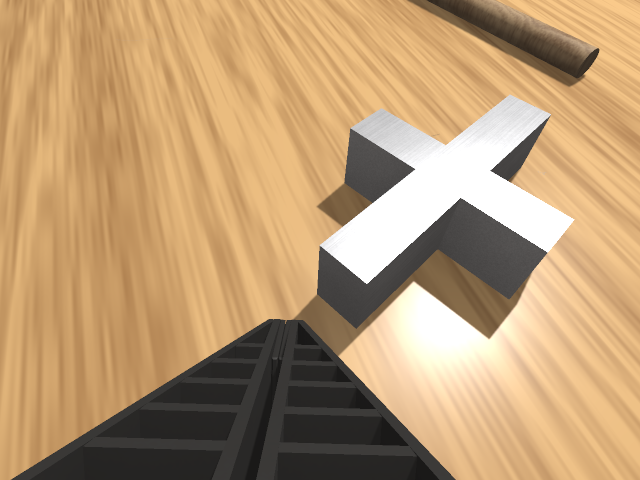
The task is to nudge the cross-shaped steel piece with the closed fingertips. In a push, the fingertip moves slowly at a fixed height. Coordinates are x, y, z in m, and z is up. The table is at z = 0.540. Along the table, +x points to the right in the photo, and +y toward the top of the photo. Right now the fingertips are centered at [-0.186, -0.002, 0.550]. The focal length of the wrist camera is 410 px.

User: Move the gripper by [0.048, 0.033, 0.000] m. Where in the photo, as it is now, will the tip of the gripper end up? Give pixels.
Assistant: [425, 257]

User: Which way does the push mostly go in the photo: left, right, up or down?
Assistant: right

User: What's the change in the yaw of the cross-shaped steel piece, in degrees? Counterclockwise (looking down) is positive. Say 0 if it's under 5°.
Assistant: 12
